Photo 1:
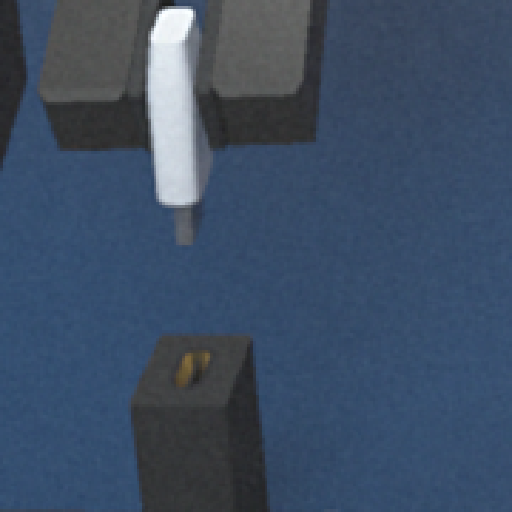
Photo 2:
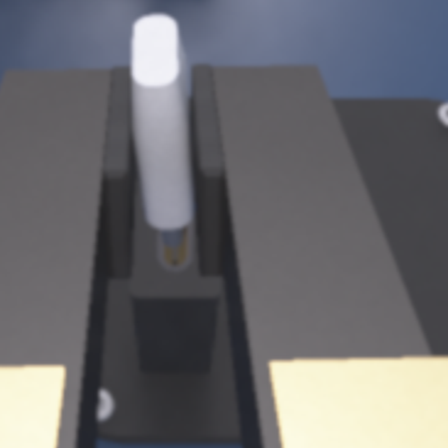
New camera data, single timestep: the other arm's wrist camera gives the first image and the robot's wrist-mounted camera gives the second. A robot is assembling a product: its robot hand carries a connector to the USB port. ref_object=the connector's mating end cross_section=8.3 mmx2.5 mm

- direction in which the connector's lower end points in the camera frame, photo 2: [0.06, 0.63, 0.77]
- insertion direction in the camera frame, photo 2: [0.00, 0.53, 0.85]

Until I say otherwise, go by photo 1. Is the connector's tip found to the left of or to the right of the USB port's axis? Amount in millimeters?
right, 2 mm

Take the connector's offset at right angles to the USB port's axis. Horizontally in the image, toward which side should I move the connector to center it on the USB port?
The left.
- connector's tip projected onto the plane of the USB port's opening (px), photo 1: (203, 346)
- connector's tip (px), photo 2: (172, 219)
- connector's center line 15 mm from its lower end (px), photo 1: (181, 125)
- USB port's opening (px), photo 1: (192, 368)
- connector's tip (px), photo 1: (190, 228)

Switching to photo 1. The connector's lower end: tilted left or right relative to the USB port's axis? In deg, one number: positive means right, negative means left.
-1

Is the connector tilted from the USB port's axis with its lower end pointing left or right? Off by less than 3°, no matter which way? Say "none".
none
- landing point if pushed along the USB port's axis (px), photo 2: (173, 274)
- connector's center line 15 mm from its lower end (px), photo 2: (164, 141)

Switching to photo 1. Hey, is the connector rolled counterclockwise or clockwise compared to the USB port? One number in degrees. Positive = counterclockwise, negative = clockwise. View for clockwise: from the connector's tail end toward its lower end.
2
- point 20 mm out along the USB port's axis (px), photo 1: (175, 225)

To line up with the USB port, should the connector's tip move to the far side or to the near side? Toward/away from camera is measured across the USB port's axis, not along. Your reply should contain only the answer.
near side
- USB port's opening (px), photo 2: (175, 236)
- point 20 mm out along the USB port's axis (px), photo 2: (174, 164)

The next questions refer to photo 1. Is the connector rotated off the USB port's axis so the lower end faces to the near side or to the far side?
far side

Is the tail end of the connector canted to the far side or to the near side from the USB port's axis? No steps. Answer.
near side
